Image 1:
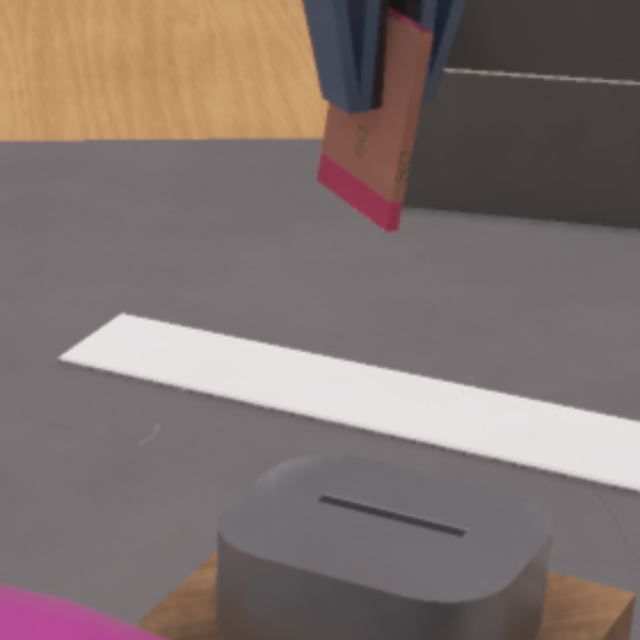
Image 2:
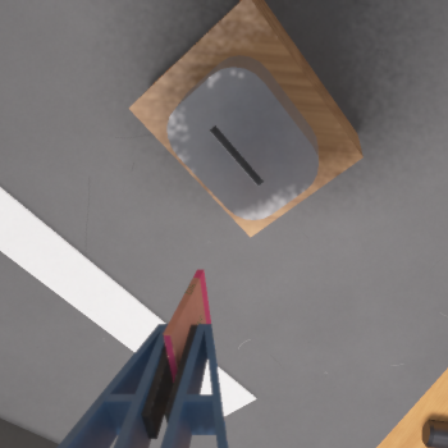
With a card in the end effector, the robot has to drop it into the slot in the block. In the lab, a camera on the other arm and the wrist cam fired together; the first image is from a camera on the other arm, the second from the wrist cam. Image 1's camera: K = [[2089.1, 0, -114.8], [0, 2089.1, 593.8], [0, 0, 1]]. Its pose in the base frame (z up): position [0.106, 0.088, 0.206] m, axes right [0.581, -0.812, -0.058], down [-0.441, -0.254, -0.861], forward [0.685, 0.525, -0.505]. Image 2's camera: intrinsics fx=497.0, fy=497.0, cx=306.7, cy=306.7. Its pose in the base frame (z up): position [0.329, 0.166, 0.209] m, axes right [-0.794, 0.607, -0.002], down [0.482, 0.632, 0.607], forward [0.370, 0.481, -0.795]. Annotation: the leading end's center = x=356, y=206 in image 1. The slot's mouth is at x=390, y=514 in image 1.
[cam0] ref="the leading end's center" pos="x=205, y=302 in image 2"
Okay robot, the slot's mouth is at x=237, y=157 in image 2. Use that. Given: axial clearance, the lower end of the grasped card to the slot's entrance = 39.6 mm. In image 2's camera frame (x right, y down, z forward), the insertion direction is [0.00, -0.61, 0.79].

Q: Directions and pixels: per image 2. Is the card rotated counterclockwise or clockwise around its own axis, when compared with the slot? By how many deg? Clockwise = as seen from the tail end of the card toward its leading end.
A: 37° clockwise
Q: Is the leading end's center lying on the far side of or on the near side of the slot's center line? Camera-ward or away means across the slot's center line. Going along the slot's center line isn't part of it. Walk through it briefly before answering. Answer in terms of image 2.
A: Image 2: leading end at x=205, y=302, slot at x=237, y=157
Image 1: leading end at x=356, y=206, slot at x=390, y=514
Let g be the gap along the axis, d the offset away from image 2's camera, and s the offset to the right in image 2
s ≈ 3.0 mm
In image 2 it looks 45.2 mm out along the axis: 0.37 g + 0.93 d - 0.02 s = 45.2
In image 1 it looks 49.9 mm out along the axis: 0.88 g + 0.46 d - 0.09 s = 49.9
Solving: g = 39.9 mm, d = 32.8 mm
Final answer: Far side
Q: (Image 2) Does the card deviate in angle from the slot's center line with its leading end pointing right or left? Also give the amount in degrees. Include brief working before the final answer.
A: Leading end at x=205, y=302
30 mm back along its center line: x=176, y=365
If it were straight, that would be at x=187, y=369
The difference has a component of 11.1 px left
At about 3.83 px/mm, that's 11.1 / 3.83 = 2.9 mm
Its tail end leans asin(2.9 / 30) = 6° that way, so its leading end points right
Final answer: 6° right
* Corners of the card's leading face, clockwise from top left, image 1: x=316, y=181, x=327, y=180, x=398, y=232, x=386, y=233
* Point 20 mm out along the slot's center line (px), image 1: x=399, y=400
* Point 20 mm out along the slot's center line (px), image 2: x=230, y=181
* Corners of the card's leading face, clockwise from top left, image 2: x=197, y=269, x=204, y=269, x=212, y=332, x=206, y=331
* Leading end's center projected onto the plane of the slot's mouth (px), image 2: x=222, y=239
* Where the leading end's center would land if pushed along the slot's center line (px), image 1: x=343, y=424
